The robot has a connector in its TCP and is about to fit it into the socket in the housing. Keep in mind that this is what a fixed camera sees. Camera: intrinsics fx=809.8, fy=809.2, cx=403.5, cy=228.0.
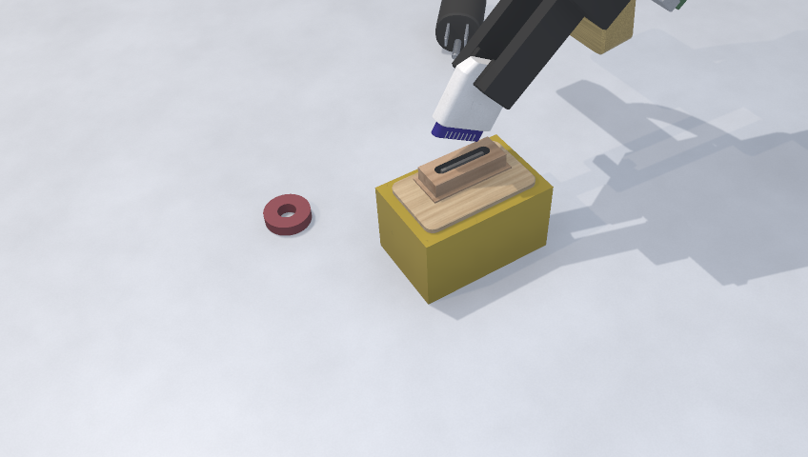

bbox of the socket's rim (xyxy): [432, 145, 491, 175]
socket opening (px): [462, 159]
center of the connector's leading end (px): [455, 137]
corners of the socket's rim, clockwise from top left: [432, 168], [484, 145], [491, 151], [439, 175]

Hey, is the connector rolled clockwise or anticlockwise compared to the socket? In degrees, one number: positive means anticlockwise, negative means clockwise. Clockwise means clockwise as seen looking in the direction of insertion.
0

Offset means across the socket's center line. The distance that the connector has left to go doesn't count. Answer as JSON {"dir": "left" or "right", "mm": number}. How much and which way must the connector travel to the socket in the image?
{"dir": "right", "mm": 3.7}

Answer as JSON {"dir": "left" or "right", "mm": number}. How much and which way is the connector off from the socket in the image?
{"dir": "left", "mm": 3.7}

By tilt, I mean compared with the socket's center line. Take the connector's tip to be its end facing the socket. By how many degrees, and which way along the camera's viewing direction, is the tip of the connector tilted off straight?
18° toward the camera

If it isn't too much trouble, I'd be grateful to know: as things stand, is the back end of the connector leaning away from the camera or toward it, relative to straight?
Away

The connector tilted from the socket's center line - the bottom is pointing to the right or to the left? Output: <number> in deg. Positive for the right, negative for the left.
-25

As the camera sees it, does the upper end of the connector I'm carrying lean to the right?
Yes
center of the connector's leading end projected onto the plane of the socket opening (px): [455, 152]

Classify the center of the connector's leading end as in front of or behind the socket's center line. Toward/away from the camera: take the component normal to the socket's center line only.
behind

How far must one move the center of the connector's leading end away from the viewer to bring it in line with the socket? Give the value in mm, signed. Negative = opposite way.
-5.3
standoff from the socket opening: 10.1 mm
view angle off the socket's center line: 48°
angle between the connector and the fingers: 17°
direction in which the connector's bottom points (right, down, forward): [-0.40, 0.79, 0.46]
